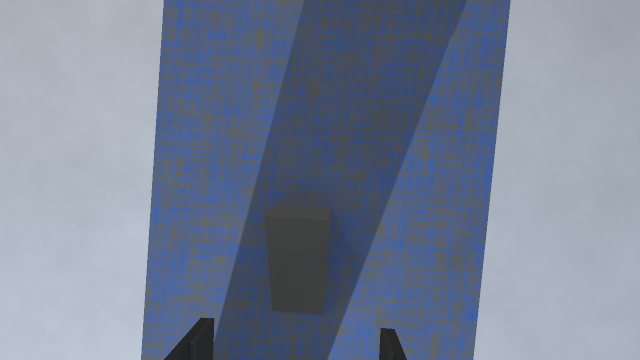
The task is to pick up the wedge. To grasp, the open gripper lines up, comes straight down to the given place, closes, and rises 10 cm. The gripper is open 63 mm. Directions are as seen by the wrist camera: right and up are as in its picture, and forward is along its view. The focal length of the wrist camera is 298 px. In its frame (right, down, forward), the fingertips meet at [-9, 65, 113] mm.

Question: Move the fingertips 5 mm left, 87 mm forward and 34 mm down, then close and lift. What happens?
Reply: The fingers miss it, and close on air.

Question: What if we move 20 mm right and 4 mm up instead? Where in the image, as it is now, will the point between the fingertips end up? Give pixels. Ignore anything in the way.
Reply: [347, 339]

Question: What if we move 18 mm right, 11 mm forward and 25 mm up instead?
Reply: [340, 274]

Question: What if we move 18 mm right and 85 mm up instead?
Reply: [342, 126]

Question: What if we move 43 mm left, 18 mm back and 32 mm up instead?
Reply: [155, 282]

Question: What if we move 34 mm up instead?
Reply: [297, 259]
